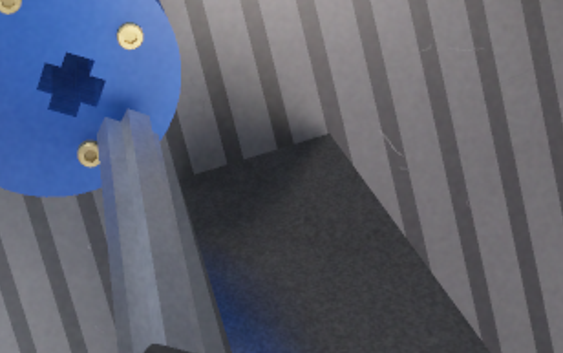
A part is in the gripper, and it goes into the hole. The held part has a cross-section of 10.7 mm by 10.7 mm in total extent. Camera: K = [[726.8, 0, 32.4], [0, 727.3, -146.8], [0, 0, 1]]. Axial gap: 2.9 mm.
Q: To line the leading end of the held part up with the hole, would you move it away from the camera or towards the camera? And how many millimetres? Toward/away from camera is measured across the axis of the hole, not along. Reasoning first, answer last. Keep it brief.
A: Tip at (127, 133), hole at (71, 84)
Gap along the axis ≈ 2.9 mm
Pushed straight in, it lands at (125, 125)
Its miss has a component of 47.4 px away from the camera
Scale that way ≈ 4.88 px/mm
Offset = 47.4 / 4.88 = 9.7 mm
Answer: towards, 9.7 mm

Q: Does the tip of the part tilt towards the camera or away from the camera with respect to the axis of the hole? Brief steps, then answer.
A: If it were straight, the part would be seen about 30° from end-on
It's seen about 41° from end-on
Its rear end leans 41 - 30 = 11° away from the camera, so its tip points towards the camera
Answer: towards

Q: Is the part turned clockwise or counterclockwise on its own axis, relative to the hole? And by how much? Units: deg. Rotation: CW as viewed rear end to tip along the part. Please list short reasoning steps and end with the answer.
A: Across its tip, its midline runs from (100, 124) to (153, 141)
Matched to the hole, that would run from (100, 126) to (154, 140)
So it's rolled about 4° clockwise
Answer: clockwise, 4°

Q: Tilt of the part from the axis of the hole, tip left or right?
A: right

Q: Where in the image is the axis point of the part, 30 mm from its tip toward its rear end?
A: (148, 272)

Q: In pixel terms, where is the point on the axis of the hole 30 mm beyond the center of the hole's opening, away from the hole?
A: (78, 177)

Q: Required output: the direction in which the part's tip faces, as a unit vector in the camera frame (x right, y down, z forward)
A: [0.01, -0.33, 0.94]

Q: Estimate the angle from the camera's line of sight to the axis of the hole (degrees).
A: 26°

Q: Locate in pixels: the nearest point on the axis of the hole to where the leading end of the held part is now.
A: (71, 92)
